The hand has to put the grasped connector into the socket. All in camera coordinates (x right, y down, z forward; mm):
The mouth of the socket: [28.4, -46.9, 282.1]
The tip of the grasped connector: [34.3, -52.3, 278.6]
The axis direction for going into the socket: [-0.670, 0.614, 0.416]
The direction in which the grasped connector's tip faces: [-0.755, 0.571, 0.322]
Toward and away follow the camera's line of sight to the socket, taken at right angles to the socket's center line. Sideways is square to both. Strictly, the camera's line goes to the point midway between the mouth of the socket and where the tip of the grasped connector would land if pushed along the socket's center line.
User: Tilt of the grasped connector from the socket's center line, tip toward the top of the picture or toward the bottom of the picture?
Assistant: Up

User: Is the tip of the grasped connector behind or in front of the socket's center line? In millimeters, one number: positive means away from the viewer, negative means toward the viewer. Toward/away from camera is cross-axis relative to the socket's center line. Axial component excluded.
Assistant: 0.1

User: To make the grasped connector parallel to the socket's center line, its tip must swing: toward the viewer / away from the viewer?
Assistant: Away
